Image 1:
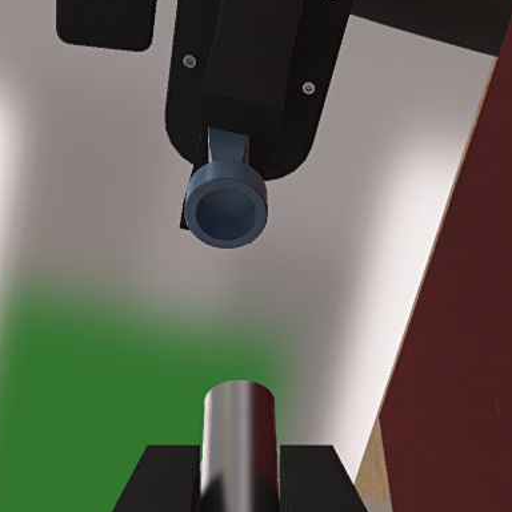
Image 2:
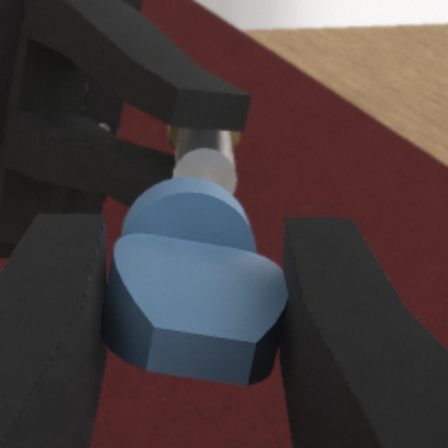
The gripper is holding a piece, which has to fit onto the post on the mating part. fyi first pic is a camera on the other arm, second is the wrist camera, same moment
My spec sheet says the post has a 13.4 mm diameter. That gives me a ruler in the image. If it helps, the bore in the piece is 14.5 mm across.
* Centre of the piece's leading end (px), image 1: x=226, y=215
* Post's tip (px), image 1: x=239, y=403
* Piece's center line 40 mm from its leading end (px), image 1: x=230, y=135
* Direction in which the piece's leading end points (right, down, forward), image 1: [-0.02, 0.69, -0.73]
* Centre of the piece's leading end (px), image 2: x=186, y=239
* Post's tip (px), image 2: x=204, y=179
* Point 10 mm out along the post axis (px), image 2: x=204, y=191
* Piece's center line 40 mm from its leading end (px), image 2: x=201, y=355
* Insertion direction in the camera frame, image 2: [0.00, -0.16, 0.99]
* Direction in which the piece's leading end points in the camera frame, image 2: [-0.06, -0.19, 0.98]
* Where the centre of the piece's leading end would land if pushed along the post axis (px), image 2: x=190, y=161
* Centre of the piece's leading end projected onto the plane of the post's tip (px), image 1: x=222, y=390
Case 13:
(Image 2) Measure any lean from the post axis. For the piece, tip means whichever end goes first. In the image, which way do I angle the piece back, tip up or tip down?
Tip down
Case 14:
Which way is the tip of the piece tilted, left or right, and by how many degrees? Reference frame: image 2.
Left, 3 degrees
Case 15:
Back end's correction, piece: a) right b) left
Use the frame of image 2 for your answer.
b
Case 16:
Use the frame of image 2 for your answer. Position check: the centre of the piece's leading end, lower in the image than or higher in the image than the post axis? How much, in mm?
Higher, 3.9 mm
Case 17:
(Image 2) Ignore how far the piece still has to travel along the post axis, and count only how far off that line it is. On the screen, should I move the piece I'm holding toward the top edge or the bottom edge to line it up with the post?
bottom
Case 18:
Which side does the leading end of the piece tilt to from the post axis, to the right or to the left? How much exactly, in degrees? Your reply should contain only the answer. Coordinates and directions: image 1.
Left, 1°
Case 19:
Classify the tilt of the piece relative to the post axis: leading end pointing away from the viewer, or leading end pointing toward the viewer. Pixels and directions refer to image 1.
Toward
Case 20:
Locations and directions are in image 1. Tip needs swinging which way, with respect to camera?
Away from the camera.
